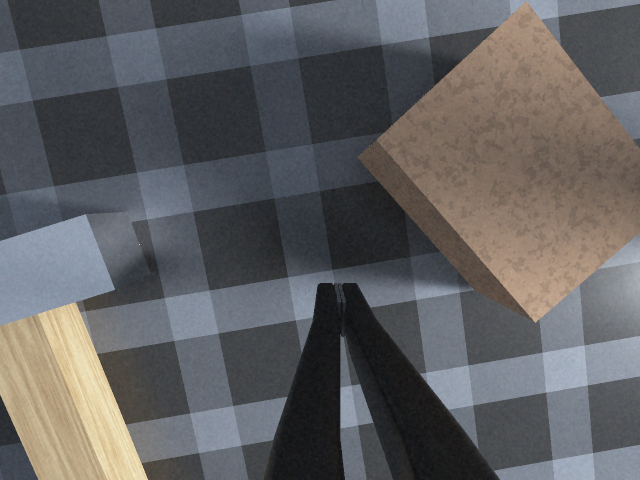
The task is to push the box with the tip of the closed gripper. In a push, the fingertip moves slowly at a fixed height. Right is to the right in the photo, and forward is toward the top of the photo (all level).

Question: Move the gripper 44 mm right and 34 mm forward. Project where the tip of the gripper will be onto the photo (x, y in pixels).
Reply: (466, 201)

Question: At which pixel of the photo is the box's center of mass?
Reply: (494, 175)

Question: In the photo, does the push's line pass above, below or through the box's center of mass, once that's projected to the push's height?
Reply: Through it

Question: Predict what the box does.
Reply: It slides along with almost no turn.

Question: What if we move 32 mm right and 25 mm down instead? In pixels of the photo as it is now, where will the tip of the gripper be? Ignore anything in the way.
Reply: (409, 282)

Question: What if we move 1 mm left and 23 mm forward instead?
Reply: (334, 234)

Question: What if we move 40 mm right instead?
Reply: (450, 298)

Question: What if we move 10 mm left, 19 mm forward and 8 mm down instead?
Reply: (307, 242)

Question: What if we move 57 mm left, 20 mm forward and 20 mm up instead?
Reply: (140, 252)
